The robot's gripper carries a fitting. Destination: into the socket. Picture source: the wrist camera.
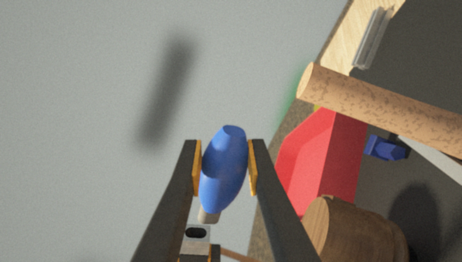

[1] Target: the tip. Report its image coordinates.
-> (208, 219)

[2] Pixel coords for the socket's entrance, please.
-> (195, 232)

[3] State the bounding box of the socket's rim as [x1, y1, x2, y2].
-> [184, 227, 206, 238]

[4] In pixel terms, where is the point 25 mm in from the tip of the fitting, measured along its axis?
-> (219, 180)

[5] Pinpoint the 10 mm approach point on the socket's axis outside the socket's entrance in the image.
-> (196, 219)

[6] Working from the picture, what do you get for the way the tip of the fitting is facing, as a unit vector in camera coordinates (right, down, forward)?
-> [-0.25, 0.85, 0.46]

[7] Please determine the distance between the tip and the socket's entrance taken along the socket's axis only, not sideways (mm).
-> 14.0

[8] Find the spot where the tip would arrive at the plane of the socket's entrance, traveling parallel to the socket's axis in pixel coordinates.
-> (206, 238)

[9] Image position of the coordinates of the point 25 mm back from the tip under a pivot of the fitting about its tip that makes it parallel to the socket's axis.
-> (212, 180)

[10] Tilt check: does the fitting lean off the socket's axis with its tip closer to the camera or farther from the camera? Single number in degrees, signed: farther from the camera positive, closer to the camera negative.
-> -1

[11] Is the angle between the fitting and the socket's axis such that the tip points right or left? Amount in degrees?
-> 8 degrees left

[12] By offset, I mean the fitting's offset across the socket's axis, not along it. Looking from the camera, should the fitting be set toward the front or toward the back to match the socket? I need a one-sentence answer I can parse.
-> It should be set toward the back.

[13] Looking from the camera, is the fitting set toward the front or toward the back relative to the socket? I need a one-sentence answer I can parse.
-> It is set toward the front.

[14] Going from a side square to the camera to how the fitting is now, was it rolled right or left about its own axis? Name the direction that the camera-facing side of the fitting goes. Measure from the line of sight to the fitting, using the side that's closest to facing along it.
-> Right

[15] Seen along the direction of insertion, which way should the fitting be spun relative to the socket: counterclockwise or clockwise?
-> It should be spun clockwise.

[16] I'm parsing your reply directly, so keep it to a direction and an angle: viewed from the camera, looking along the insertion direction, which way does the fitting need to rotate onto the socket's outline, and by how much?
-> clockwise 11°

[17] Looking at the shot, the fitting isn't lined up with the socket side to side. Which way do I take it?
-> Left
